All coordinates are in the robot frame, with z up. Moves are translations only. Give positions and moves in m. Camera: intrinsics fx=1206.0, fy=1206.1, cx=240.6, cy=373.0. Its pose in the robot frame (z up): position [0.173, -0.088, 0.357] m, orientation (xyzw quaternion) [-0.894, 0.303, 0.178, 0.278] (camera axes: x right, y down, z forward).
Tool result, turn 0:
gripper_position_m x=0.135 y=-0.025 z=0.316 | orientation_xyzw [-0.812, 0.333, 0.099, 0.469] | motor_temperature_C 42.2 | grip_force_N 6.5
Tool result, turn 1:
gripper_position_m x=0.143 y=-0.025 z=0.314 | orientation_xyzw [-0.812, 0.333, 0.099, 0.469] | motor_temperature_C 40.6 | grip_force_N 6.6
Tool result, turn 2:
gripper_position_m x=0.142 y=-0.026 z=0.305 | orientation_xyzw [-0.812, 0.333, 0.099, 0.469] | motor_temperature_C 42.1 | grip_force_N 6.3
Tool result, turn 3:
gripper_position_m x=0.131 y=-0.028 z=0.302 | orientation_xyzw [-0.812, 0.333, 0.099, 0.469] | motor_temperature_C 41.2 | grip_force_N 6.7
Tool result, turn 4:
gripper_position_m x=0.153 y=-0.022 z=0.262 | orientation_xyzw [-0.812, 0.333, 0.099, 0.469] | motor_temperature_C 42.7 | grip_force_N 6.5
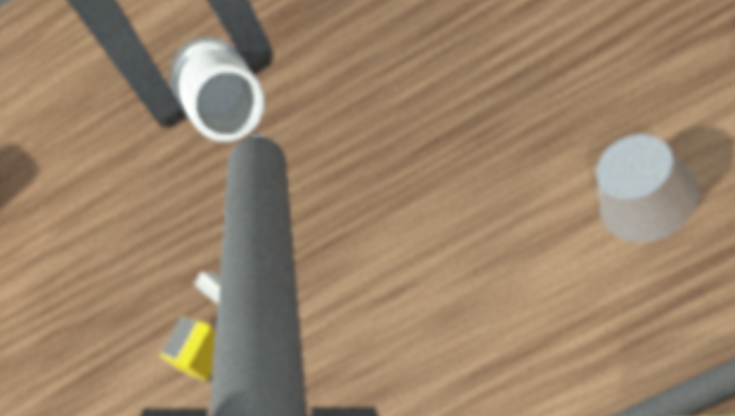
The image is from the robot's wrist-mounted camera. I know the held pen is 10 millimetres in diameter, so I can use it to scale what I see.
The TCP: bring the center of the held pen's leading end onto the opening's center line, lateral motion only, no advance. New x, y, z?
x=0.152 y=-0.019 z=0.267
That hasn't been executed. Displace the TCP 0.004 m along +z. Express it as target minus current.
x=0.000 y=0.000 z=0.004
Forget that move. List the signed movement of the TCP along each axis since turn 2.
x=0.011 y=0.004 z=-0.043
